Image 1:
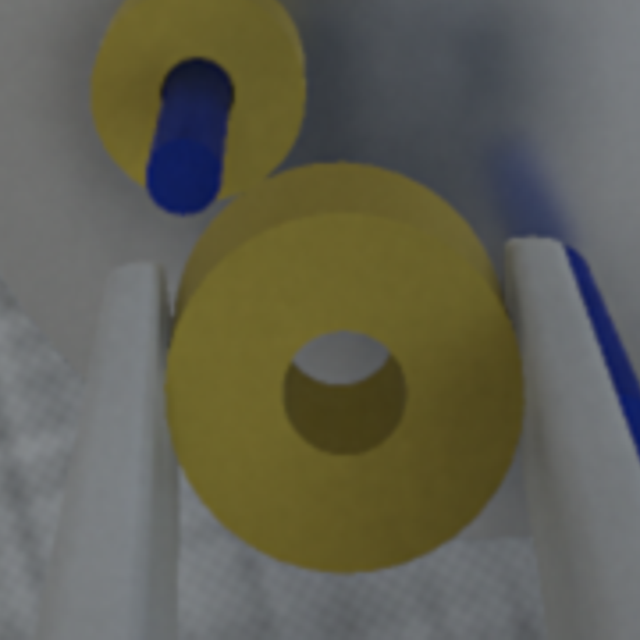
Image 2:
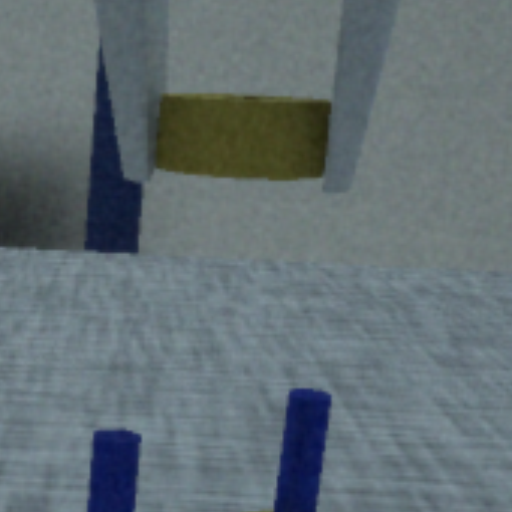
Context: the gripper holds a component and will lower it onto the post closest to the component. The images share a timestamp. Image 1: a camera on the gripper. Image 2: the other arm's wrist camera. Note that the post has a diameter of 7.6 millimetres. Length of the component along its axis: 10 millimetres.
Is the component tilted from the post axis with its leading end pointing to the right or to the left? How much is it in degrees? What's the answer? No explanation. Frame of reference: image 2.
0°
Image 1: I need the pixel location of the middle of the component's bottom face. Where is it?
[338, 326]
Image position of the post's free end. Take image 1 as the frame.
[183, 177]
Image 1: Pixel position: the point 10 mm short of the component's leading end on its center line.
[344, 391]
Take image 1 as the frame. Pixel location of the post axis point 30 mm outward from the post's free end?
[161, 307]
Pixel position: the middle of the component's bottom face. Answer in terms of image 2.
[238, 171]
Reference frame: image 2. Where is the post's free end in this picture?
[117, 435]
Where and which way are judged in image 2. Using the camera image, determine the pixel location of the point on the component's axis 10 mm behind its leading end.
[246, 100]
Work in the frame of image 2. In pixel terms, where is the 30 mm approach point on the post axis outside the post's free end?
[132, 245]
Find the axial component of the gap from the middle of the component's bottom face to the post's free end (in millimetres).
41.5 mm
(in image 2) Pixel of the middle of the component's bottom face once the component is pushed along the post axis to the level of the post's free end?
[209, 441]
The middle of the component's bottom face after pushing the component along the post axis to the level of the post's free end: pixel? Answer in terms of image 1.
[325, 141]
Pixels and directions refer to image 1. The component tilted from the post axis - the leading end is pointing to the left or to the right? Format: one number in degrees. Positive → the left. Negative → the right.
0
